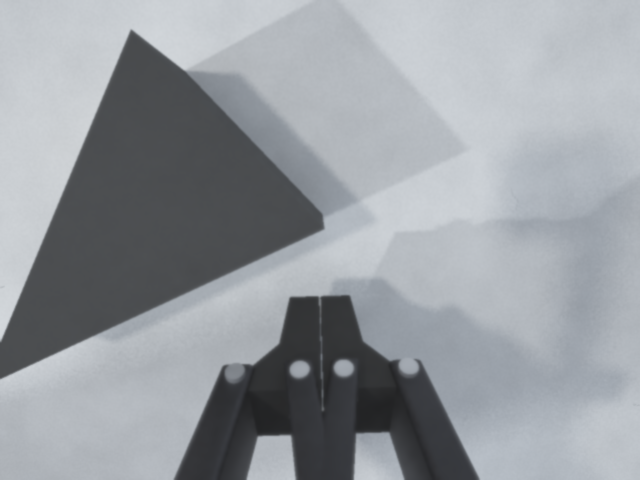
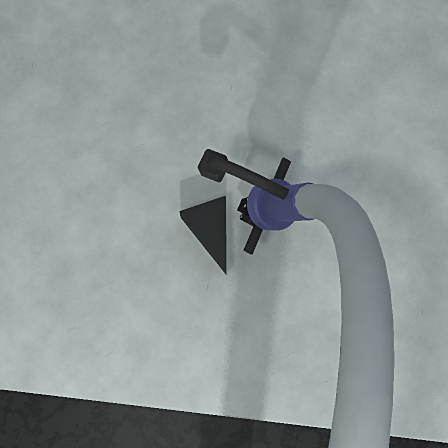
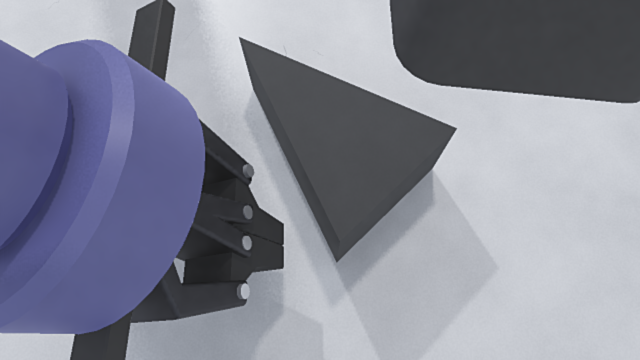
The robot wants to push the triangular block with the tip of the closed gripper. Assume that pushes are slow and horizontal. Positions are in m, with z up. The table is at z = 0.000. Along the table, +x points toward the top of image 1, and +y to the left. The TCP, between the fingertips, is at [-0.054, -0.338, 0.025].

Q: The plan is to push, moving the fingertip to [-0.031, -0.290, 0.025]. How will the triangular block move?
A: It slides, and turns clockwise by about 15° (seen from above).

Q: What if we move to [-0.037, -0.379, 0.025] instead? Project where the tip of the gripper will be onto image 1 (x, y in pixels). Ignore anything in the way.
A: [454, 266]

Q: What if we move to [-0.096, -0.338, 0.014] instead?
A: [320, 425]
